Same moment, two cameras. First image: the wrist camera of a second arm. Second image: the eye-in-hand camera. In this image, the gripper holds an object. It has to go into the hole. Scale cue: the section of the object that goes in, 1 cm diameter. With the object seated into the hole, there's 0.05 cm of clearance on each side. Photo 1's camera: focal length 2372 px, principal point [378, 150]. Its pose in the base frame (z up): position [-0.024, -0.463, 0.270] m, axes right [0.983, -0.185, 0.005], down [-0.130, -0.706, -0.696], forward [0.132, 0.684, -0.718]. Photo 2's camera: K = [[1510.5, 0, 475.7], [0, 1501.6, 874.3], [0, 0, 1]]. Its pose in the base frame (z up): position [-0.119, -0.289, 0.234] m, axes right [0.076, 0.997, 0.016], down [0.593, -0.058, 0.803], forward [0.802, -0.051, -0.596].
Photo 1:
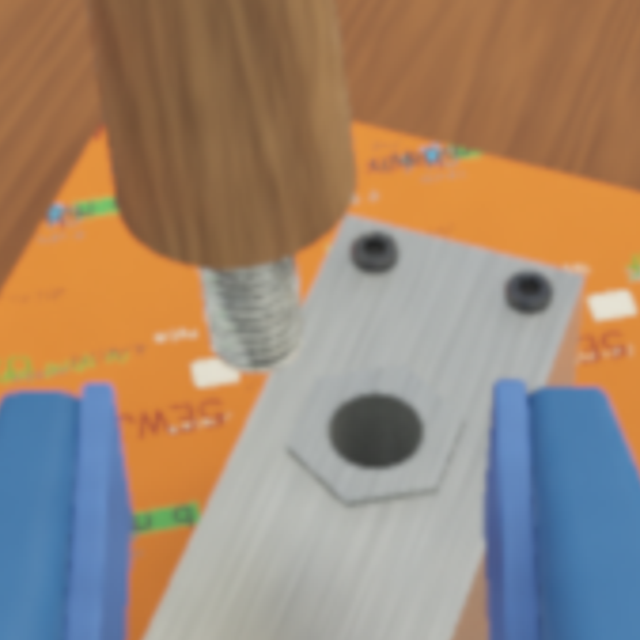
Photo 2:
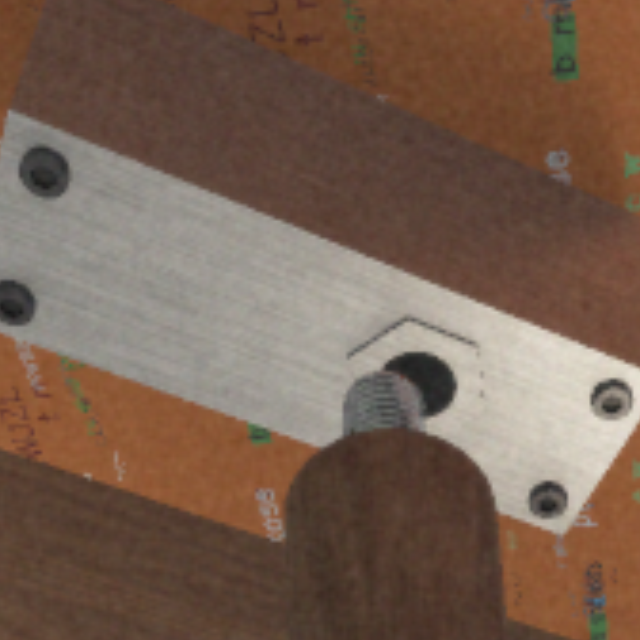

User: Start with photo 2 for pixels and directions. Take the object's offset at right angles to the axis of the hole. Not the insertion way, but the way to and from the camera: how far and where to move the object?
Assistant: 12.6 mm farther from the camera
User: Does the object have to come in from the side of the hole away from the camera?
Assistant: No
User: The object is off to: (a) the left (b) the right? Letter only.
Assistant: a
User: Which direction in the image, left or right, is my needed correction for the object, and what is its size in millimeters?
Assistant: Right, 4.3 mm
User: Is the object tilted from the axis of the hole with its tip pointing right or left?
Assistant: left
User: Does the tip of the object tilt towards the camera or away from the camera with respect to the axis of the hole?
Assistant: away
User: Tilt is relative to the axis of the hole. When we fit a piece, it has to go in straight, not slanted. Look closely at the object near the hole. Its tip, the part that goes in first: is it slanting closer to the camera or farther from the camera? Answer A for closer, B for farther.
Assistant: B
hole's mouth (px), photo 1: [375, 431]
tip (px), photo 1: [258, 340]
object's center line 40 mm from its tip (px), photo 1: [217, 48]
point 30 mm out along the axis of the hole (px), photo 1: [376, 252]
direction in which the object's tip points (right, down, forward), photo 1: [0.06, 0.73, 0.68]
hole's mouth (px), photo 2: [416, 386]
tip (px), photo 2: [383, 405]
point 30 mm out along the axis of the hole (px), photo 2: [415, 532]
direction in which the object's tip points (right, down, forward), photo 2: [-0.08, -0.77, 0.64]
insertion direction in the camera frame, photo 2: [-0.02, -0.80, 0.60]
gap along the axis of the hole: 0.0217 m
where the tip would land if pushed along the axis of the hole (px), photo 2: [386, 302]
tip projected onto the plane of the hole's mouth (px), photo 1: [264, 466]
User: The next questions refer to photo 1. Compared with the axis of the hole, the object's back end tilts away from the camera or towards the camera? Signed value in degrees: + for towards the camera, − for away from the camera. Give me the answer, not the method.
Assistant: -3
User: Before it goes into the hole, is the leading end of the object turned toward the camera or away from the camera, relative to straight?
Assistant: toward
